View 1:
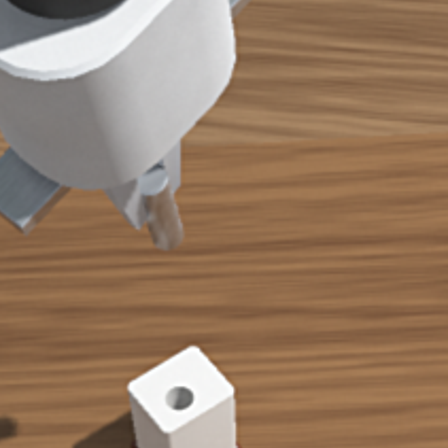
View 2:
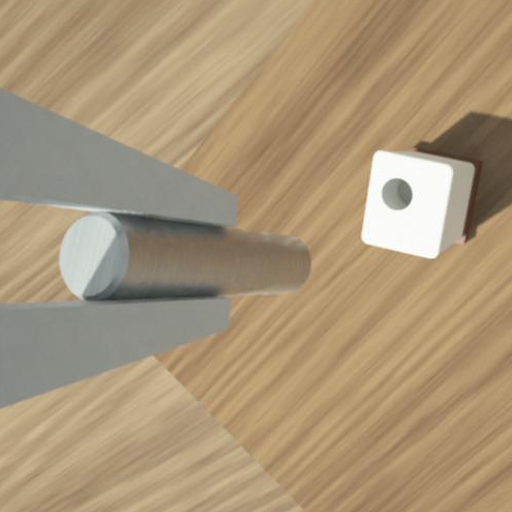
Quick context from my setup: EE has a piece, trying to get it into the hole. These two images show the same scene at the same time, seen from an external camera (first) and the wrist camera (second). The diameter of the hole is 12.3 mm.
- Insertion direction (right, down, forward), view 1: [0.06, 0.48, 0.88]
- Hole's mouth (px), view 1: (179, 398)
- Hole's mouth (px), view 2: (396, 194)
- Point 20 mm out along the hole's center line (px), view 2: (377, 198)
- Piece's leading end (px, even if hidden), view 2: (288, 264)
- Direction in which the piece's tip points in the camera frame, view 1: [0.14, 0.25, 0.96]
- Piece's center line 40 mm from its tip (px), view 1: (150, 179)
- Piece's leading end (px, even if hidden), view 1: (167, 236)
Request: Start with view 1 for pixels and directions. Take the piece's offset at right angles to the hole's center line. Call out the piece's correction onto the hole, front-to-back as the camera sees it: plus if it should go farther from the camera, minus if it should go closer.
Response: -9.7 mm
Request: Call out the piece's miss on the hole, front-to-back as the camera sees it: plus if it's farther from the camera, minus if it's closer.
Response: +9.7 mm
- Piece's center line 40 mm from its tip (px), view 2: (94, 255)
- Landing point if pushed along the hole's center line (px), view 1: (182, 378)
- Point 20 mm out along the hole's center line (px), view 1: (176, 369)
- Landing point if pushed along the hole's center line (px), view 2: (413, 215)
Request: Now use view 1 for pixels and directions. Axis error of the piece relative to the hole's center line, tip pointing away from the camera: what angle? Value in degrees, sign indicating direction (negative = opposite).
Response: 14
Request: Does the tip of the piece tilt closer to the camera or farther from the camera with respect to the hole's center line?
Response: Farther
